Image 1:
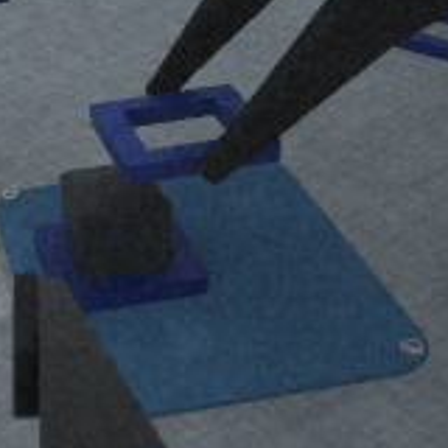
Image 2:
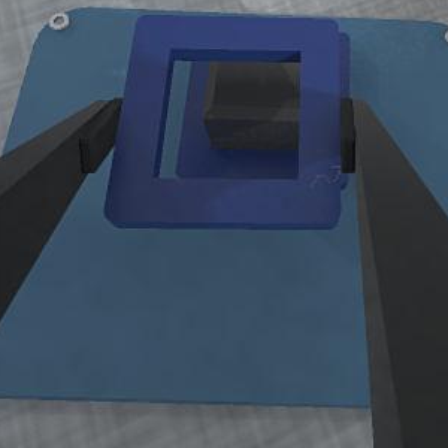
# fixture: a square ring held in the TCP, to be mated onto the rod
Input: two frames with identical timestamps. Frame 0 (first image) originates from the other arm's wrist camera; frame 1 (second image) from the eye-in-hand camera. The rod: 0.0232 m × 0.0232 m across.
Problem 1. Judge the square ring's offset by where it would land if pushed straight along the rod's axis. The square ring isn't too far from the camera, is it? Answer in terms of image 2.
No, it isn't.
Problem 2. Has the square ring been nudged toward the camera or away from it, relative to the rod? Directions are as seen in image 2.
Toward it
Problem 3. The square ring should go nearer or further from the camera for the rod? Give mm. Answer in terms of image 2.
Further, 15.6 mm.
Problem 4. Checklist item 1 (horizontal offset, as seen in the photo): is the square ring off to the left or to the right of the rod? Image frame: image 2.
Left
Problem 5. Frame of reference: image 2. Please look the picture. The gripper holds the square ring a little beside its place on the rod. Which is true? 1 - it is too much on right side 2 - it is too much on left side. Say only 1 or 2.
2
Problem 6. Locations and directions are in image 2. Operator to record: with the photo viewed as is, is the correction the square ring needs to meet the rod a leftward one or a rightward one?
Rightward
